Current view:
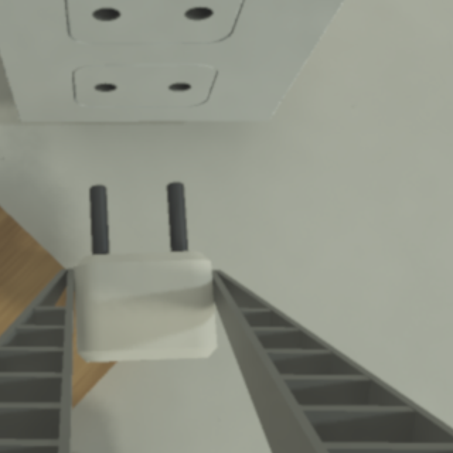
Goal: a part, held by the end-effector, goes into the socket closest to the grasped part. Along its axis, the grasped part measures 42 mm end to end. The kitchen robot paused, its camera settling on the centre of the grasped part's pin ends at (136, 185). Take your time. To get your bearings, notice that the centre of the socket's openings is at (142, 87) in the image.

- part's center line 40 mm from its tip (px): (145, 350)
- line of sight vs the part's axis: 77 degrees
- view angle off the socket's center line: 68 degrees
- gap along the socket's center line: 26.6 mm
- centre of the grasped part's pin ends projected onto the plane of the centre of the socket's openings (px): (135, 83)

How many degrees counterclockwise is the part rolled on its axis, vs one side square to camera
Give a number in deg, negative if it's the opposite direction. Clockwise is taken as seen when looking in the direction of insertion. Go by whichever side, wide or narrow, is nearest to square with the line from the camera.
-5

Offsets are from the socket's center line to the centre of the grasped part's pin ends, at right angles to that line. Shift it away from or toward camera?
Away

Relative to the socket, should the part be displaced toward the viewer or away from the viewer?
Away from the viewer
